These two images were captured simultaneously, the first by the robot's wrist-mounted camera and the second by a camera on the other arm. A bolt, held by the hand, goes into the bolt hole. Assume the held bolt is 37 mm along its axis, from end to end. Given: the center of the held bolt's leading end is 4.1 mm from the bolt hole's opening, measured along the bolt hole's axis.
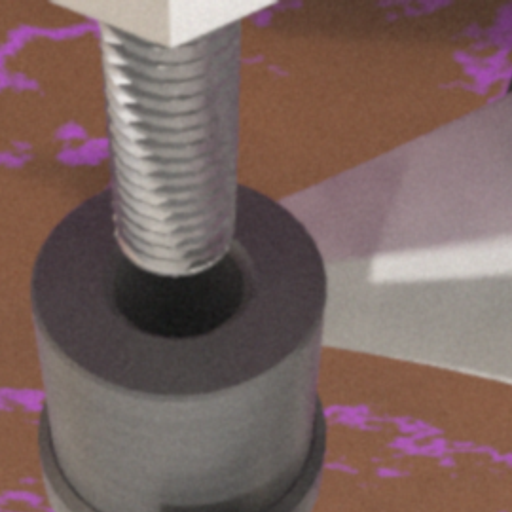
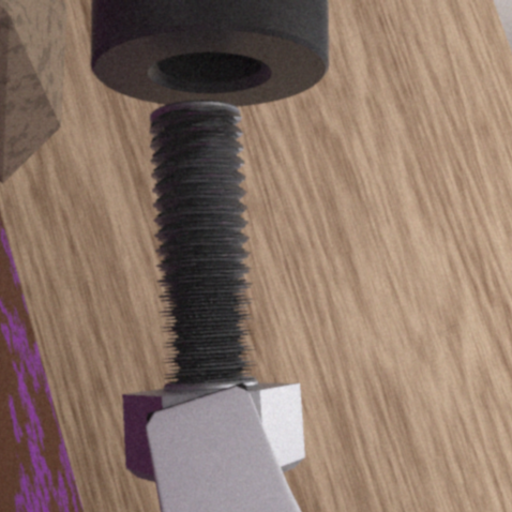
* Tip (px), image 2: (194,113)

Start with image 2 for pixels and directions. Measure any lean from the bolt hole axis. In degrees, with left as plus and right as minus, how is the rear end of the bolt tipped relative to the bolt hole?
-3°

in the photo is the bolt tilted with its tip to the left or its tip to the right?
left
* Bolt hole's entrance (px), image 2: (209,74)
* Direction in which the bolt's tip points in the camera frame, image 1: [0.00, 0.50, 0.87]
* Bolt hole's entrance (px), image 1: (178,278)

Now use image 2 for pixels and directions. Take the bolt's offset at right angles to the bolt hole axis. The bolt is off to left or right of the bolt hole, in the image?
Left

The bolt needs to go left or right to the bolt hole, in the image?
Right
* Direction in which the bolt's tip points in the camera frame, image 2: [-0.06, -0.99, 0.11]
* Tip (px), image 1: (175,230)

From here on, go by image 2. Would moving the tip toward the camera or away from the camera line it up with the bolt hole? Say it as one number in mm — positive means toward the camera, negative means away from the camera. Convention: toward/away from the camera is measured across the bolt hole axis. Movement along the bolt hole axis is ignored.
0.2
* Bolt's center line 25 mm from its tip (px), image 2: (208,352)
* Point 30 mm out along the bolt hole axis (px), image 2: (209,361)
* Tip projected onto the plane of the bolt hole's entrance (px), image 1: (176,264)
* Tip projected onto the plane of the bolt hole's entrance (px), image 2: (194,74)
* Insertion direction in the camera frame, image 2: [0.00, -0.99, 0.11]

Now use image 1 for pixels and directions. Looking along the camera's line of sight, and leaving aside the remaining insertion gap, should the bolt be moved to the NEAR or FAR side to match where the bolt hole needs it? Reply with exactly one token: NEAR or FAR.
NEAR
